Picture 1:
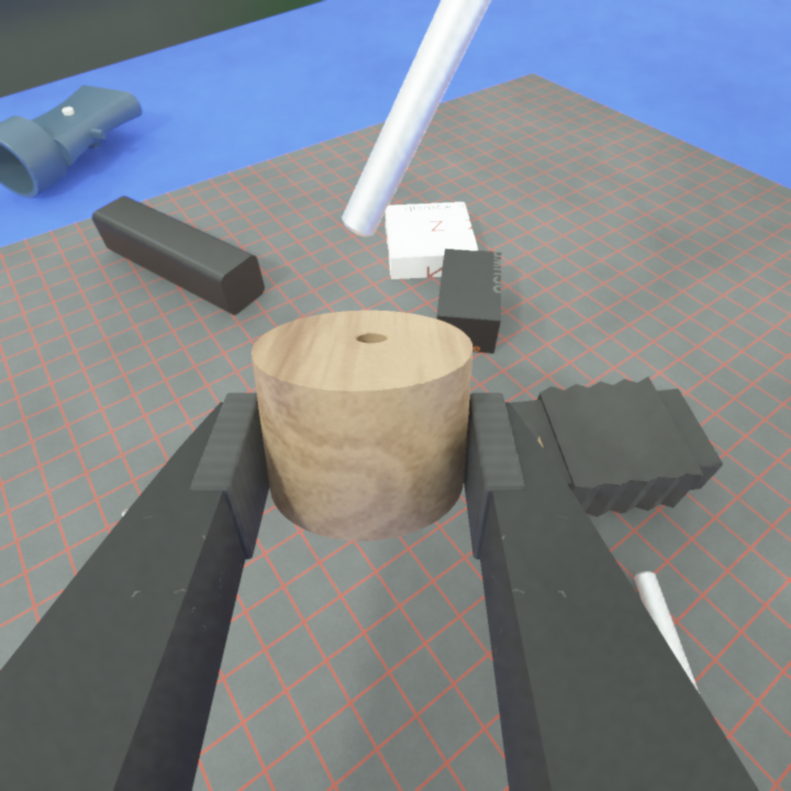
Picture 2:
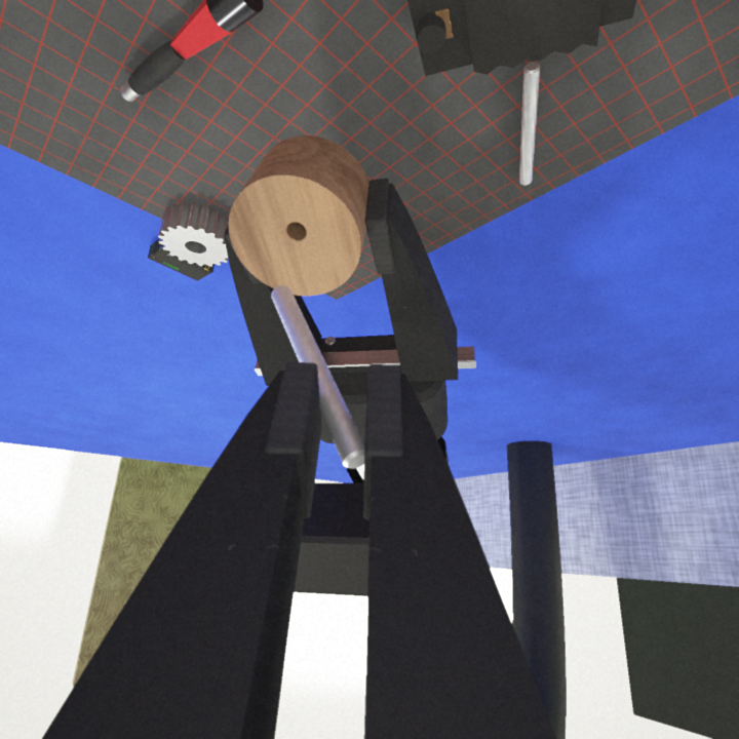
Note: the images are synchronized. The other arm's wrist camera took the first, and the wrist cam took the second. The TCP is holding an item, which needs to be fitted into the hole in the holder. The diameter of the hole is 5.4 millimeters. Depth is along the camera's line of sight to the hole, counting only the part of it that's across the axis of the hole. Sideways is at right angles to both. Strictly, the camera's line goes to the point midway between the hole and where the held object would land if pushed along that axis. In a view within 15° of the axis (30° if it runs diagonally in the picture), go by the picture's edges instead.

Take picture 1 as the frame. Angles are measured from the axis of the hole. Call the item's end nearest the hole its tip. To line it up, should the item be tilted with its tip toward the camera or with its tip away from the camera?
Tilt it 9° with its tip toward the camera.
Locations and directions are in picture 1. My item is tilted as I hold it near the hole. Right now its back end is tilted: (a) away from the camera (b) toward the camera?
b
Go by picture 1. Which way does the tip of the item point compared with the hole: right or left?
Left
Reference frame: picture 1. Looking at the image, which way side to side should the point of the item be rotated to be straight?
Right
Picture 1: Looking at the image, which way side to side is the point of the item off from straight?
Left
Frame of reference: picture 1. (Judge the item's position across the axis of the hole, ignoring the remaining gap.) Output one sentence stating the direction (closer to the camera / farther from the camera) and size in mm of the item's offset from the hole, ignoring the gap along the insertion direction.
The item is 6 mm closer to the camera.
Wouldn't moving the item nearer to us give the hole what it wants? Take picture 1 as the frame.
No
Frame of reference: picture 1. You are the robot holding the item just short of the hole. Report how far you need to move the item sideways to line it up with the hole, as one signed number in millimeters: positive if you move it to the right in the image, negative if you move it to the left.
+2 mm
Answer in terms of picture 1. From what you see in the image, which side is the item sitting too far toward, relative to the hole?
The left
